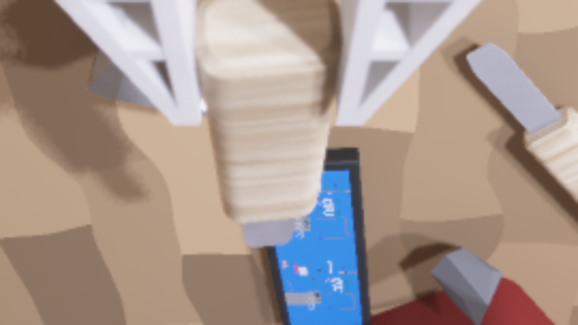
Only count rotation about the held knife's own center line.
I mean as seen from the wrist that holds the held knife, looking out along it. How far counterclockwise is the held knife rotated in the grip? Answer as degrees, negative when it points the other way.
6

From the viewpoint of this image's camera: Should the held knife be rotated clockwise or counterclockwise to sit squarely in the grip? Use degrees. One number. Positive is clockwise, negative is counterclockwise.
6

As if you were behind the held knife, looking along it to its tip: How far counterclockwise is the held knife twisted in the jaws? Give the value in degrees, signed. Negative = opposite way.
6
